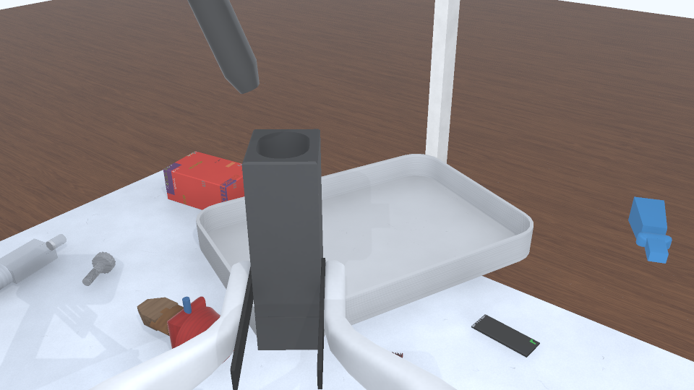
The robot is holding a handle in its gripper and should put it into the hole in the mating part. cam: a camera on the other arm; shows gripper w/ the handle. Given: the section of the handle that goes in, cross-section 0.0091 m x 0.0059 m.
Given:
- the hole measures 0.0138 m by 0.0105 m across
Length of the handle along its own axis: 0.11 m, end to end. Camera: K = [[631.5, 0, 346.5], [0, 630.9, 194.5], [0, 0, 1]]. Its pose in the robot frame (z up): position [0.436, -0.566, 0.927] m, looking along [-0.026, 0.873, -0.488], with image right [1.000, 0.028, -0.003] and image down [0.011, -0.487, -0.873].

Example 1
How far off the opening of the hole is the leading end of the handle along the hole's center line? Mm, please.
12.6 mm

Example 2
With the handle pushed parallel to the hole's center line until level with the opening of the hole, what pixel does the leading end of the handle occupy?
(254,150)

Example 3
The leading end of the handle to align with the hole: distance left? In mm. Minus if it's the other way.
-5.6

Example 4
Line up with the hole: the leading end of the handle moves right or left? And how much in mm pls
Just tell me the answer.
5.6 mm right

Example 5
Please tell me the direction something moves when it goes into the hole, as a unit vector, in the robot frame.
[0.00, -0.03, -1.00]

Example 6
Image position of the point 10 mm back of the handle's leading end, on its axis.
(226,37)

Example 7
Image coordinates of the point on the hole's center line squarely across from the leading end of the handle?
(280,83)

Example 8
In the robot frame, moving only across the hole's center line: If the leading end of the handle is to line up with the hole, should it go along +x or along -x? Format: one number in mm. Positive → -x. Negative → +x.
-5.2

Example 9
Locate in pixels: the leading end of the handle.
(250,88)

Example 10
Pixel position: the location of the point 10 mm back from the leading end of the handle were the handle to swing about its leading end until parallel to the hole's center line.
(246,34)

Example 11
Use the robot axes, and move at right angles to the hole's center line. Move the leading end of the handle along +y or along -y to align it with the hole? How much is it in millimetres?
3.3 mm +y

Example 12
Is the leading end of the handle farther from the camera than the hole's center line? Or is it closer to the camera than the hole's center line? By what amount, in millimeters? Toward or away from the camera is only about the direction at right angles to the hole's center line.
2.4 mm closer

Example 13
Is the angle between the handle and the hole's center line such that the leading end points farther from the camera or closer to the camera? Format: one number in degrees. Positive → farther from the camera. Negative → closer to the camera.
-6

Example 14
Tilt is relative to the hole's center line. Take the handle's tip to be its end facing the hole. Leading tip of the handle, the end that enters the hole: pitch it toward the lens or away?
Away

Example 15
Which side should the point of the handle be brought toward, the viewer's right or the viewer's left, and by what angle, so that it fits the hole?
The viewer's left, 21°

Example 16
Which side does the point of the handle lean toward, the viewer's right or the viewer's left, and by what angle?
The viewer's right, 21°
